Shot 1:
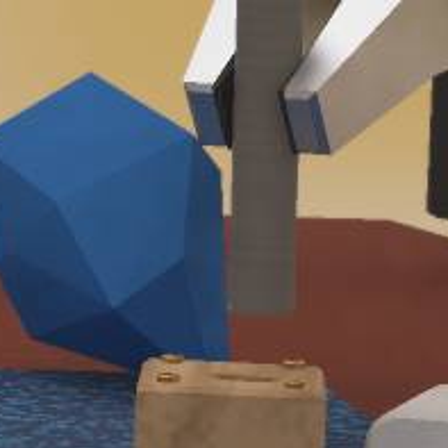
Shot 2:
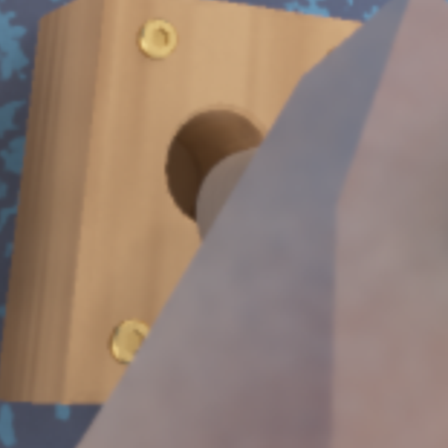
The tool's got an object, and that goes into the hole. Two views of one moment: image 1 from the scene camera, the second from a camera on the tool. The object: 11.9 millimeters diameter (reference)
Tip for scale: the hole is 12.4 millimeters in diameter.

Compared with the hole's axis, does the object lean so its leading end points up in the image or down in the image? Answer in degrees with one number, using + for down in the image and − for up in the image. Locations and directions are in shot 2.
+1.7

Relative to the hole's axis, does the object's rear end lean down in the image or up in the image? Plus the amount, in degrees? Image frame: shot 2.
Up, 1.7 degrees

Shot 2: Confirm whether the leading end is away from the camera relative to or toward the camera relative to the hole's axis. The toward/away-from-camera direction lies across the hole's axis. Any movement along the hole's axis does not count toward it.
Toward

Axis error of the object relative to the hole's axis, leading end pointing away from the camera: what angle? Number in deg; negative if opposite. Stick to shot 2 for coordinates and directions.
-1.5

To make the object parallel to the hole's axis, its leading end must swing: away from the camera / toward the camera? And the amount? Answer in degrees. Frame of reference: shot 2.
Away, 1.5 degrees

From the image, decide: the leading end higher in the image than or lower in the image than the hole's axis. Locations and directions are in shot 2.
Lower

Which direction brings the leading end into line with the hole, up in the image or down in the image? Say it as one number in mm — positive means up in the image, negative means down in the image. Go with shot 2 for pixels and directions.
+5.0
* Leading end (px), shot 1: (260, 311)
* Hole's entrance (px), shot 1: (246, 376)
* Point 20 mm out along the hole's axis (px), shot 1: (252, 265)
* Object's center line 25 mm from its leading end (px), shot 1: (264, 172)
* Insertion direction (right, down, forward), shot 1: [-0.05, 0.98, 0.19]
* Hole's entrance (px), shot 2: (222, 167)
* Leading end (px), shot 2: (252, 213)
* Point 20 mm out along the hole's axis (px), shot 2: (316, 145)
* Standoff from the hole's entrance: 11.4 mm
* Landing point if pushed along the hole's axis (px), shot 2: (200, 222)
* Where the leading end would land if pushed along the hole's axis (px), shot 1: (257, 373)

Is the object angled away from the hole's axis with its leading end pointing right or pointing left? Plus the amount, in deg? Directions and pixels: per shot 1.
Right, 1.1 degrees

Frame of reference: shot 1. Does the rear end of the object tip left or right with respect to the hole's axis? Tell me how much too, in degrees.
Left, 1.1 degrees
